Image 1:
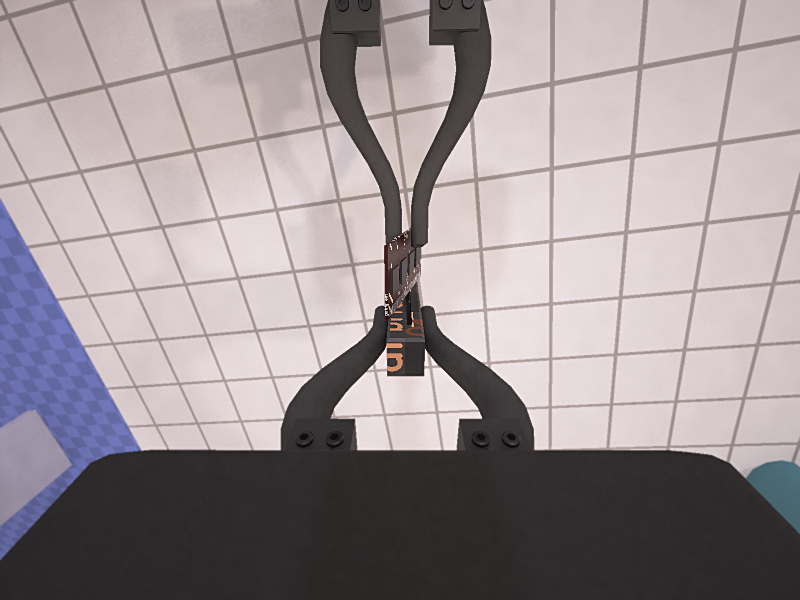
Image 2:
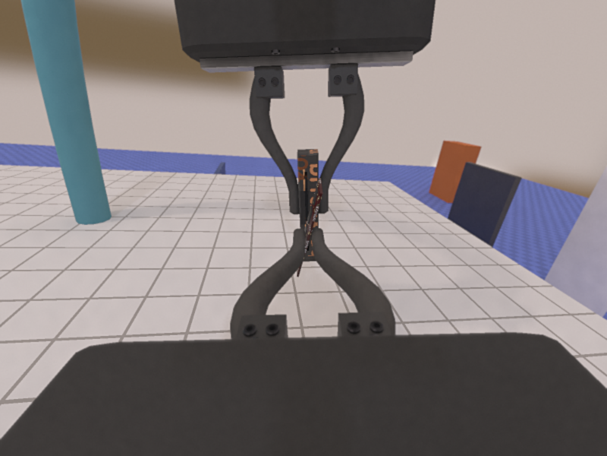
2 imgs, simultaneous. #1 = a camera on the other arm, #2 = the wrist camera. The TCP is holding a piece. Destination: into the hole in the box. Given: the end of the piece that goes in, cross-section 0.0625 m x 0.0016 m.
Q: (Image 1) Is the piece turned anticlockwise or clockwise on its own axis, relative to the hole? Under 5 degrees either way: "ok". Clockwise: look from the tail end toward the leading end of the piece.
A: clockwise
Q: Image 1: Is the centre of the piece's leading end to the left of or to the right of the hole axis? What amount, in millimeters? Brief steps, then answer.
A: Leading end at (405, 294), hole at (408, 297)
Gap along the axis ≈ 0.3 mm
Pushed straight in, it lands at (405, 295)
Its miss has a component of 2.7 px to the left
Scale that way ≈ 2.05 px/mm
Offset = 2.7 / 2.05 = 1.3 mm
Answer: 1.3 mm left
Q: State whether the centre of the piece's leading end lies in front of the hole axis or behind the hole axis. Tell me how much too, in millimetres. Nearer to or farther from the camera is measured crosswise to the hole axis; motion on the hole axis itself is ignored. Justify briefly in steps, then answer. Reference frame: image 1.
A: Image 1: leading end at (405, 294), hole at (408, 297)
Image 2: leading end at (308, 218), hole at (306, 214)
Let g be the gap along the axis, d the offset away from image 1's camera, and s the offset to the right in image 1
s ≈ -1.3 mm
In image 1 it looks 1.4 mm out along the axis: 0.94 g + 0.35 d = 1.4
In image 2 it looks 3.0 mm out along the axis: 0.4 g + 0.92 d = 3.0
Solving: g = 0.3 mm, d = 3.1 mm
Answer: 3.1 mm behind
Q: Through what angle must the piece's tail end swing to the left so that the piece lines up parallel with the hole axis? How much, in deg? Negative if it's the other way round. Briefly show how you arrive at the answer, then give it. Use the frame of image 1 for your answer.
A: Leading end at (405, 294)
30 mm back along its center line: (406, 233)
If it were straight, that would be at (405, 233)
The difference has a component of 0.8 px to the right
At about 2.17 px/mm, that's 0.8 / 2.17 = 0.4 mm
Its tail end leans asin(0.4 / 30) = 1° that way, so its leading end points to the left
Answer: 1
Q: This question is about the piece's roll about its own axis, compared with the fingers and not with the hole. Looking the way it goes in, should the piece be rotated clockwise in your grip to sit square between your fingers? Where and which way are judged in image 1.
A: No
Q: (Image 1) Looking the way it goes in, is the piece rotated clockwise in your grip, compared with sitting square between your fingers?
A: Yes
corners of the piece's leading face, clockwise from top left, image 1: (417, 276), (420, 277), (389, 318), (385, 318)
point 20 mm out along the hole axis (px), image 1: (408, 257)
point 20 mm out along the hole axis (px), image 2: (307, 226)
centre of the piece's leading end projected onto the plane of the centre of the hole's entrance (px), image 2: (308, 217)
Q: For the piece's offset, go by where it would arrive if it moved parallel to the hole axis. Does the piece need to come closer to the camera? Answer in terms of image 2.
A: Yes.
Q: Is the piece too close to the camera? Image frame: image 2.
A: No.
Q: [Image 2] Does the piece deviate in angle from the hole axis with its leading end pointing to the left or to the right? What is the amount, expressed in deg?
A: 1 degree right
